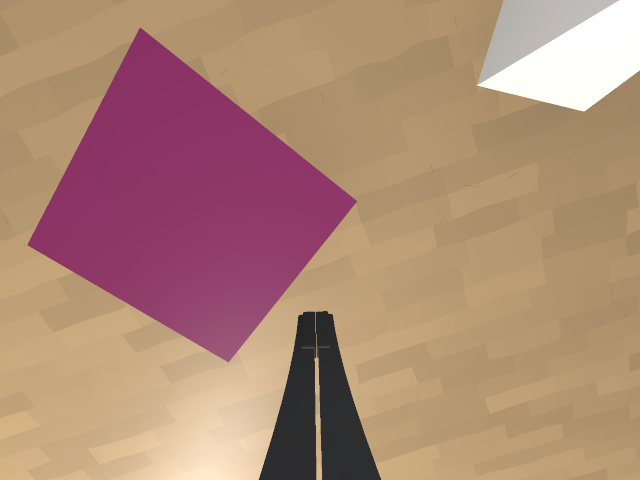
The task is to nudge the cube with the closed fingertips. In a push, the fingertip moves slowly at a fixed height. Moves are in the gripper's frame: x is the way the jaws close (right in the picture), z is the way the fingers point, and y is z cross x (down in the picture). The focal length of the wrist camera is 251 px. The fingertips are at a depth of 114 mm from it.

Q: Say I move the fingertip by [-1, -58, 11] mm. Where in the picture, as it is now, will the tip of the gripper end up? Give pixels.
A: [309, 183]

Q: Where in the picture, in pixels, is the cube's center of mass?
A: [229, 207]

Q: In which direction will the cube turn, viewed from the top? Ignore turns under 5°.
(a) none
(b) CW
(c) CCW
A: c

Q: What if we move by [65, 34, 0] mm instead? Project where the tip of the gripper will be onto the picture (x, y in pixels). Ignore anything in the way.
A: [441, 363]

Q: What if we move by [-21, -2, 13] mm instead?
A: [271, 298]

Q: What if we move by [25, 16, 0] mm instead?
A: [368, 340]

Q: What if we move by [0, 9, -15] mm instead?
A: [316, 358]

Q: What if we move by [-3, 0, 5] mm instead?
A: [308, 309]

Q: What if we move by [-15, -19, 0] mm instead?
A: [278, 282]

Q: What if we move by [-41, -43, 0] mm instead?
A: [206, 230]
